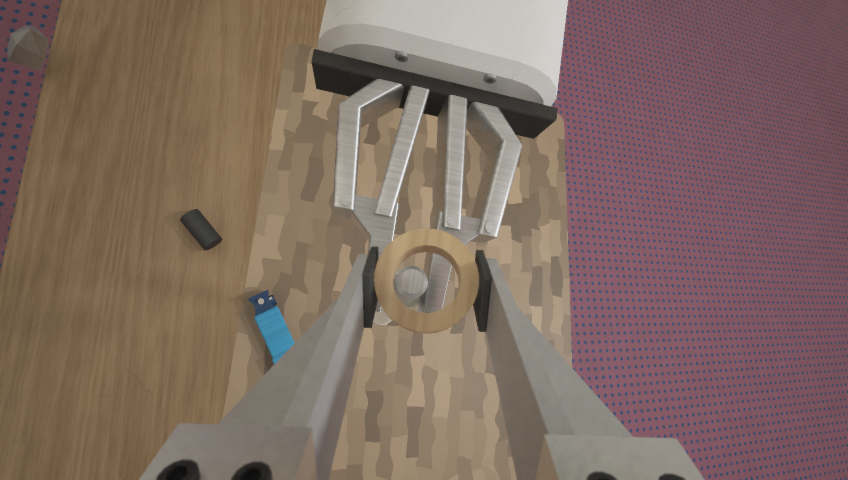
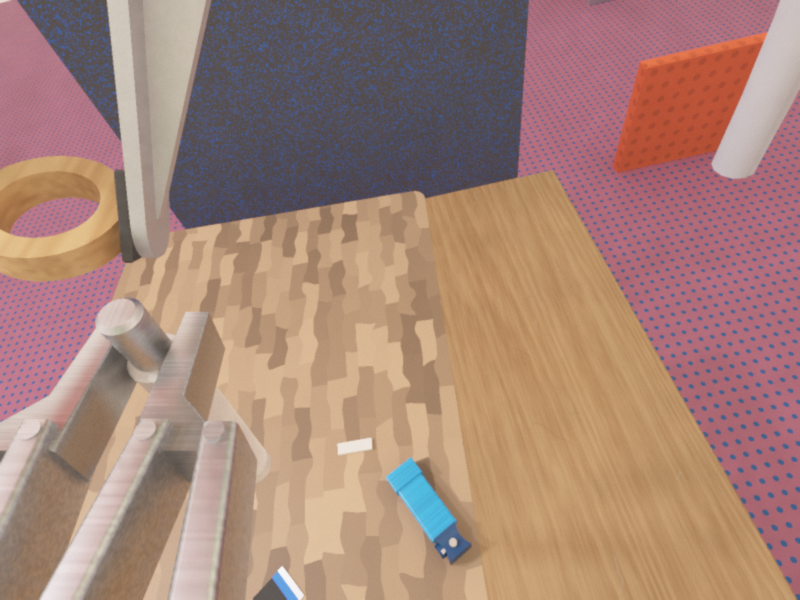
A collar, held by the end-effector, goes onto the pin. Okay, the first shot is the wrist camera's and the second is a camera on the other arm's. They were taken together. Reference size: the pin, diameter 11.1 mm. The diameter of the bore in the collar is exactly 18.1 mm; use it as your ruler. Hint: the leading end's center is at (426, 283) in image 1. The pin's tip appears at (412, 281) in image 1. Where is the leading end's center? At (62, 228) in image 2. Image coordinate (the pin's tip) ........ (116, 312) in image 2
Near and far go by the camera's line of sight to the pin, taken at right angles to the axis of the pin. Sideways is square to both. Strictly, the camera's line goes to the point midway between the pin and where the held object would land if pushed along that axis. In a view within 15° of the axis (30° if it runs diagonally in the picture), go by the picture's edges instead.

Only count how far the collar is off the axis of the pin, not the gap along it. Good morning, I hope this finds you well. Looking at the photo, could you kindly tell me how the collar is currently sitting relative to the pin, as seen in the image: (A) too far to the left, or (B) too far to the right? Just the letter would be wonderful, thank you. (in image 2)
B
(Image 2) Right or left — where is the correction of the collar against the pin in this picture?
Left
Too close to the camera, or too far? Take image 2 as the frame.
Too far.
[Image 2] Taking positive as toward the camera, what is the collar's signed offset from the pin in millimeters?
-3 mm
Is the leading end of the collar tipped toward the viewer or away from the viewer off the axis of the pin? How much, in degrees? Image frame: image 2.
Away, 8 degrees
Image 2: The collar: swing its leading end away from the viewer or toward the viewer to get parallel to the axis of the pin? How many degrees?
Toward, 8 degrees
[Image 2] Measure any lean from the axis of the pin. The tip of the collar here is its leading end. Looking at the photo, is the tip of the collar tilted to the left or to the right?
To the left.
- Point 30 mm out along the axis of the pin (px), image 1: (430, 263)
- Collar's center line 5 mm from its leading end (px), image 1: (426, 279)
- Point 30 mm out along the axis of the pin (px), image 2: (35, 222)
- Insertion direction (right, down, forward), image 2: [0.02, 0.59, 0.81]
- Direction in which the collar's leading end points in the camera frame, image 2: [-0.16, 0.57, 0.80]
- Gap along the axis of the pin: 24 mm
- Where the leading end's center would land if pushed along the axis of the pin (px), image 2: (120, 297)
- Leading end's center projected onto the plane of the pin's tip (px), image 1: (412, 294)
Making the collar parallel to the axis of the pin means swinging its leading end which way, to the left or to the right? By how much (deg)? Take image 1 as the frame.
Left, 10 degrees
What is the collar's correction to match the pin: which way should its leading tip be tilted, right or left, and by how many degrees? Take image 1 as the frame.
Left, 10 degrees
